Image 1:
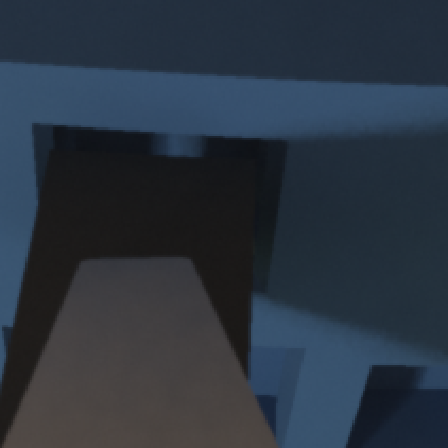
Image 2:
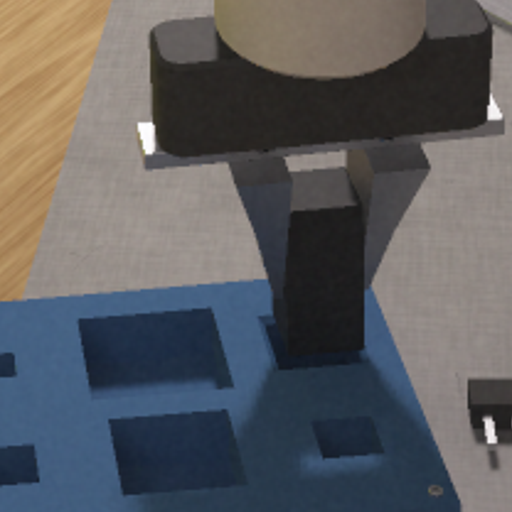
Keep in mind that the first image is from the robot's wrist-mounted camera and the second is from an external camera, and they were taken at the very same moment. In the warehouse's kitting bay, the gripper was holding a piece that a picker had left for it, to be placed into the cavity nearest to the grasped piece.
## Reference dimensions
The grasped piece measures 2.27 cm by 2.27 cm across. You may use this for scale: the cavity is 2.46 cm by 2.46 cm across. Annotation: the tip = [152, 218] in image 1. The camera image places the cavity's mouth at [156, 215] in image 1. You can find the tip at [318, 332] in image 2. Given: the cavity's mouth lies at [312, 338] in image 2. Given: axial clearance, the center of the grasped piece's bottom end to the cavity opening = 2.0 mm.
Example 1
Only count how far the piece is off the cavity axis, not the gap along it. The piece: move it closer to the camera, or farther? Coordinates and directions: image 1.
Farther

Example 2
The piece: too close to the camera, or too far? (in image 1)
Too close

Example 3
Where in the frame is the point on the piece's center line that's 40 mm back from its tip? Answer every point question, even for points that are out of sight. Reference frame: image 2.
[315, 218]

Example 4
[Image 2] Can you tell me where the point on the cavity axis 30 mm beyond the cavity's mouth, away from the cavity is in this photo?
[310, 253]

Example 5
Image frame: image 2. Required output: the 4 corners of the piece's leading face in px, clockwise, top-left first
[274, 315], [345, 308], [363, 349], [289, 356]

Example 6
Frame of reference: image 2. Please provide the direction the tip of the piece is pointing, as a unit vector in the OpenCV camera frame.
[0.10, 0.92, 0.37]

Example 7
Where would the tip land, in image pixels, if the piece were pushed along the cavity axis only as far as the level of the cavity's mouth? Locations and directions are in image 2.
[318, 337]

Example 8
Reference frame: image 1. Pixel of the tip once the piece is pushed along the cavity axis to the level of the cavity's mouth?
[154, 205]

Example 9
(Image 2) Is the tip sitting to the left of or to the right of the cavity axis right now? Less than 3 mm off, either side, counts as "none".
none

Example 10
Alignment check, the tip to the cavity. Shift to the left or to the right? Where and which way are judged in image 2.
left

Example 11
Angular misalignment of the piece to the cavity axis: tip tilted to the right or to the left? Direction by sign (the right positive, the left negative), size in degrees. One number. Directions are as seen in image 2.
0

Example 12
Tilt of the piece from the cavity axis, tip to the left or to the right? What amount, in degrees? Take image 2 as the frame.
0°
